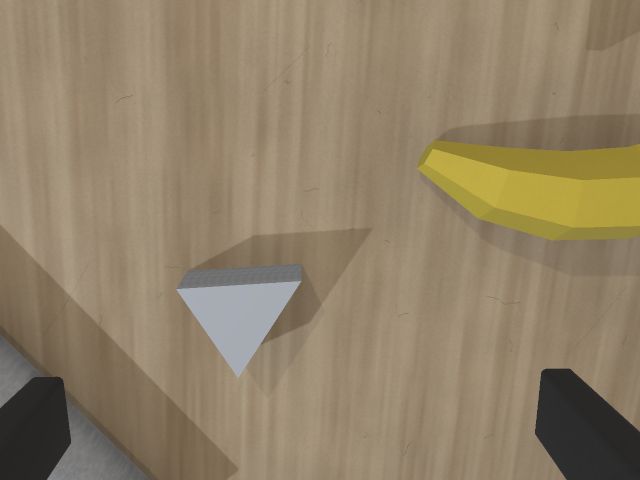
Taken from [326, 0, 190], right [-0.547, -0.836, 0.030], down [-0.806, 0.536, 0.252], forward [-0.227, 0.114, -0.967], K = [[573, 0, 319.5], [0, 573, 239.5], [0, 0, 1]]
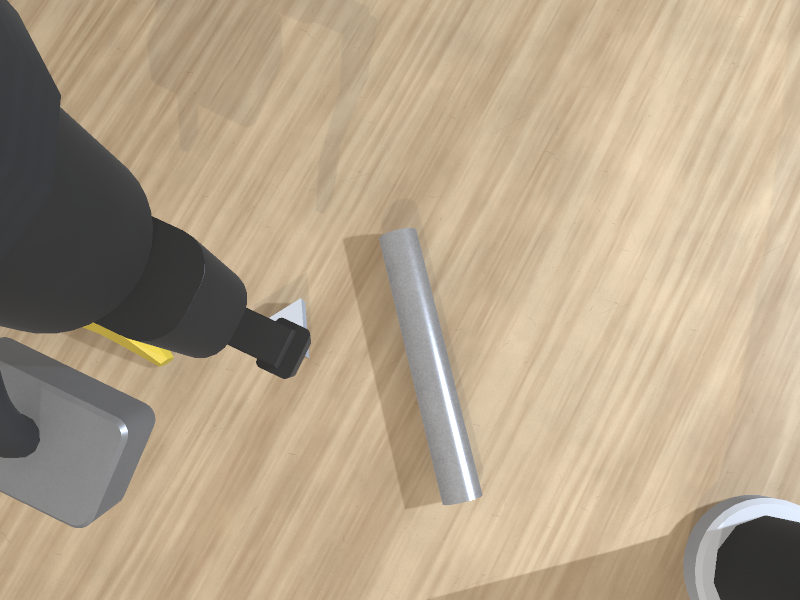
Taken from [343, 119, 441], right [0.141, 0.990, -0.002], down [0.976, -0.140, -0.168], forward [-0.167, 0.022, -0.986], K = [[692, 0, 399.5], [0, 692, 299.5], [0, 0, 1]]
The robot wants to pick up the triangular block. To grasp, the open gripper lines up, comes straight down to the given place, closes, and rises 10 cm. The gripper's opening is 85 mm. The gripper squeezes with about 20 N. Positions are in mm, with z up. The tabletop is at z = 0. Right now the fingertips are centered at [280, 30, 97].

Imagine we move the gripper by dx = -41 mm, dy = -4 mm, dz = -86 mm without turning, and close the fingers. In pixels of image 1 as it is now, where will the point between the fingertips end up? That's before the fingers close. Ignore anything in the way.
[380, 356]

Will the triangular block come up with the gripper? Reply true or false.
false

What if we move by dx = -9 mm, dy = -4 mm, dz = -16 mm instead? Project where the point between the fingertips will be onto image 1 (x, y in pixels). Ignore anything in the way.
[341, 388]

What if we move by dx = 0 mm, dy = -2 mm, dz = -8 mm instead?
[313, 379]

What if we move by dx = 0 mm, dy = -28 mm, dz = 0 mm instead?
[437, 327]

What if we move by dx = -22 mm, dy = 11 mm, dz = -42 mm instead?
[314, 404]
